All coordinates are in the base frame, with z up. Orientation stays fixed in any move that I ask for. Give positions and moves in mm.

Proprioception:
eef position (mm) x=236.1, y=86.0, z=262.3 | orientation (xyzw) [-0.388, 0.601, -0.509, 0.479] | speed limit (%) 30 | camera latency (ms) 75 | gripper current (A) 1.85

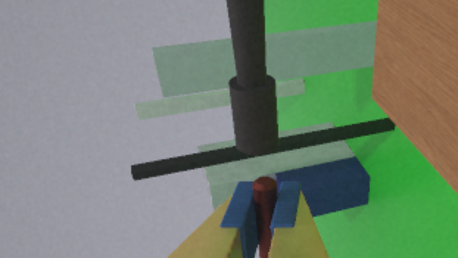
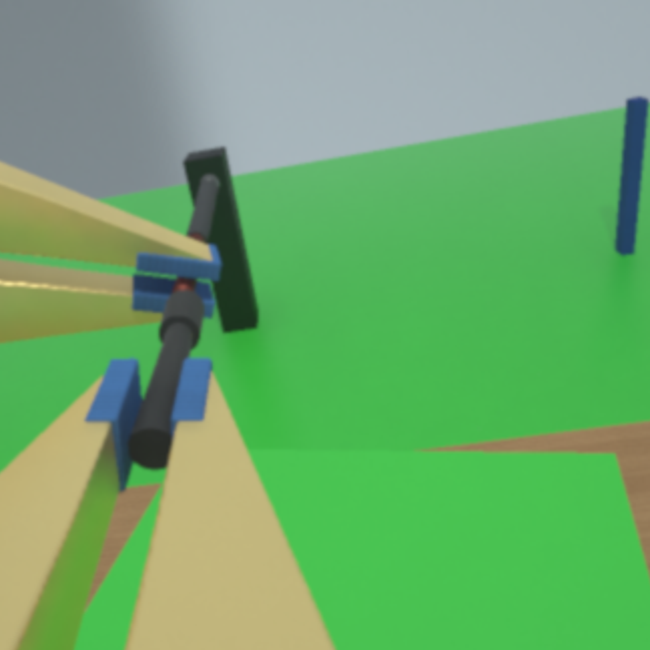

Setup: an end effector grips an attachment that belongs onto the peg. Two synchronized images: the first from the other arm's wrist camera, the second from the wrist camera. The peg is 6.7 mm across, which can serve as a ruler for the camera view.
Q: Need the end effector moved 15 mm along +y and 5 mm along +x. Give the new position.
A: x=241.1, y=101.0, z=262.3
